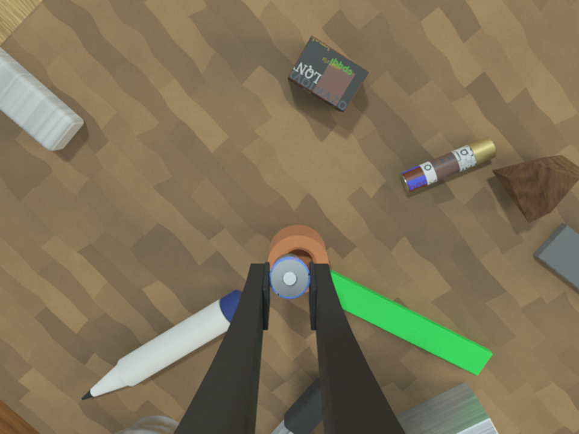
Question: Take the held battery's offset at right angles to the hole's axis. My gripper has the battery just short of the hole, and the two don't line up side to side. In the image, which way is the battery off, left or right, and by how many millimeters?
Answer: Left, 5 mm

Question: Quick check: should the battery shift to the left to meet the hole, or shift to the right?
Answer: It should shift to the right.

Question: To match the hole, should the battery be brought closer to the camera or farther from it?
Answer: Farther

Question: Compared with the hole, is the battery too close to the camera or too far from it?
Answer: Too close

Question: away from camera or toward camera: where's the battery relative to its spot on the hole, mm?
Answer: toward camera, 2 mm

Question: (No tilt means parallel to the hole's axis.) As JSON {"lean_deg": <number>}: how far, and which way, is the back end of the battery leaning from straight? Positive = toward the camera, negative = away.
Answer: {"lean_deg": 17}
